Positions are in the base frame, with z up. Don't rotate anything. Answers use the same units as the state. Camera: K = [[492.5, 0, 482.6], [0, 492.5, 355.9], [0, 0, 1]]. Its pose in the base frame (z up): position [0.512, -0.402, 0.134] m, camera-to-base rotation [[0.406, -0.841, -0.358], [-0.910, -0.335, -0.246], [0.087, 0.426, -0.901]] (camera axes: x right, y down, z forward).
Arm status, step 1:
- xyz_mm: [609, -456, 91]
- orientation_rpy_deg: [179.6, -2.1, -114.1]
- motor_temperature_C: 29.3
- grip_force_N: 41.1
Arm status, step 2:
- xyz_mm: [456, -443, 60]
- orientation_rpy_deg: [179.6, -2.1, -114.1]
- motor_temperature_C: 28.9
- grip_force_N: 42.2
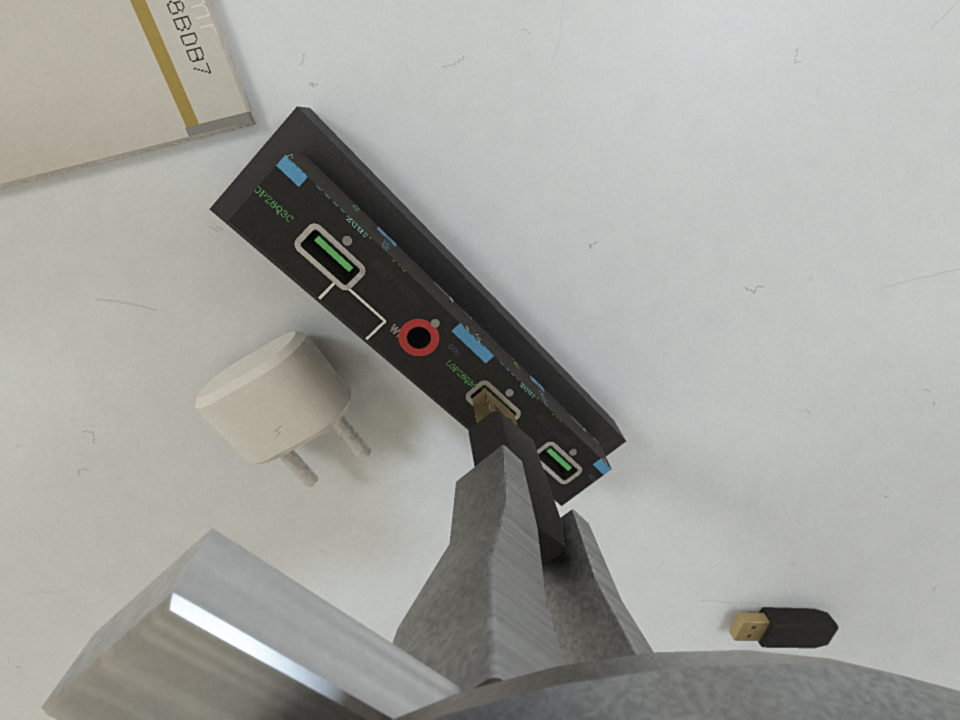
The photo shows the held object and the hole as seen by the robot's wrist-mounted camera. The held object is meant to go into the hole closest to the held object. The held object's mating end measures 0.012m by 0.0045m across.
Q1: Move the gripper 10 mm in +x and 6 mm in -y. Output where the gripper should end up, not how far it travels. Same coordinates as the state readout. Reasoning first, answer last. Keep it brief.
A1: Now at [456, -443, 60]
Move by [10, -6, 0]
x: 456 + 10 = 466
y: -443 - 6 = -449
z: 60 + 0 = 60
Final answer: [466, -449, 60]
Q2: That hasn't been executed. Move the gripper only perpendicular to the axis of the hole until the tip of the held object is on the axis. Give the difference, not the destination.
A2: [0, 0, 0]
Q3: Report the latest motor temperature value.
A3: 28.9 C
